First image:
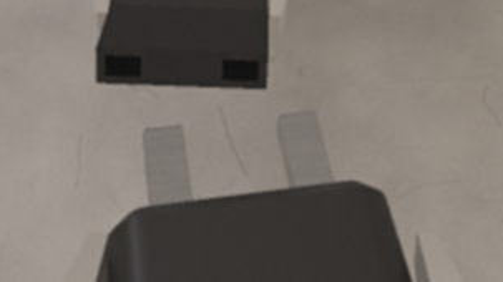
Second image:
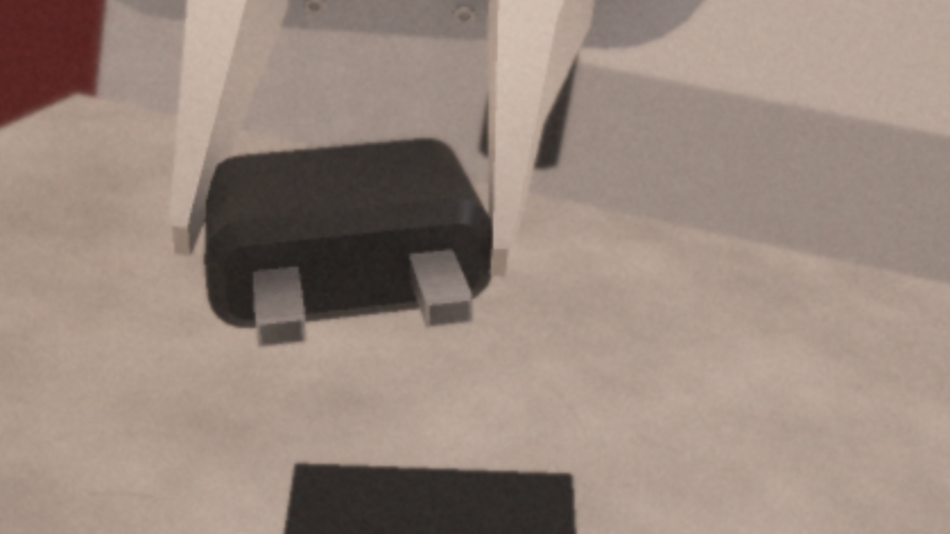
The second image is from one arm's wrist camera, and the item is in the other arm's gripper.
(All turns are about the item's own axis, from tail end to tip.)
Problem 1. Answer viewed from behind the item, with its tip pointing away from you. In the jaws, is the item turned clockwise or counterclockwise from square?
clockwise

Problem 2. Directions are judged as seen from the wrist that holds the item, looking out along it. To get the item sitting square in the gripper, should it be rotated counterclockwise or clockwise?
counterclockwise
